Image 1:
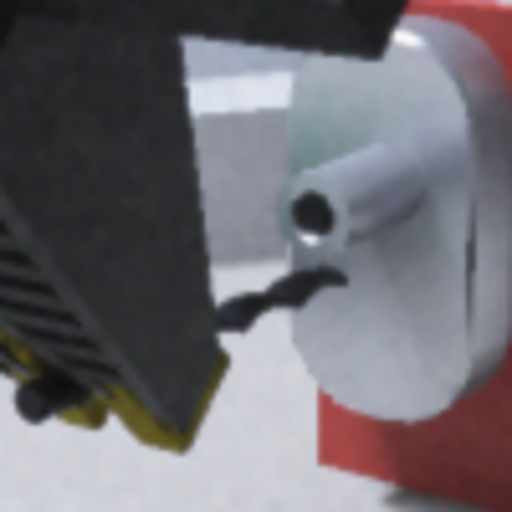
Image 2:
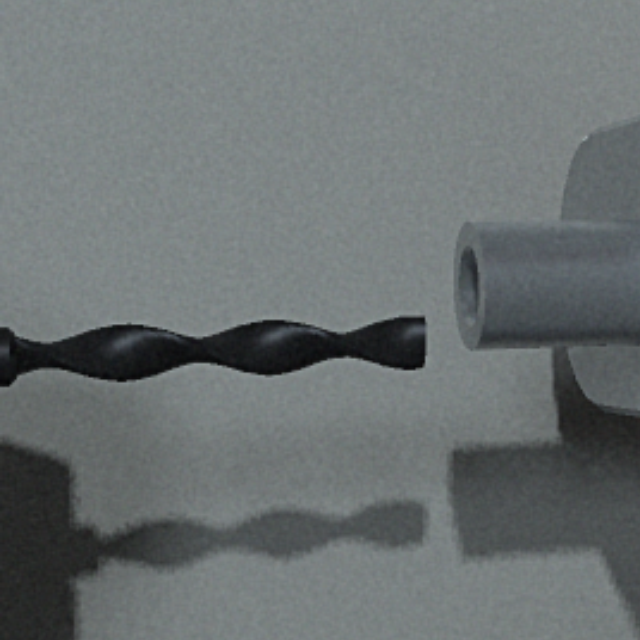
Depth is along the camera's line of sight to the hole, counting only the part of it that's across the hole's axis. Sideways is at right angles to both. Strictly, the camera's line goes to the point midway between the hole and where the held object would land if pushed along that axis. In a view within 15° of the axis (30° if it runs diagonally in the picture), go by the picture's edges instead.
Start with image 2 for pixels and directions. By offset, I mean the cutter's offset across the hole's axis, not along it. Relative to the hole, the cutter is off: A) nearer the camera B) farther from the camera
B
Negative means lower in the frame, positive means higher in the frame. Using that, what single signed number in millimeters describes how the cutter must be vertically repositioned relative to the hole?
+4.2 mm
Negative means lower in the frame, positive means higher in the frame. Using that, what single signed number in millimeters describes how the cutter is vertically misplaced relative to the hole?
-4.2 mm
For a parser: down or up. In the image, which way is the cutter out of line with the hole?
down
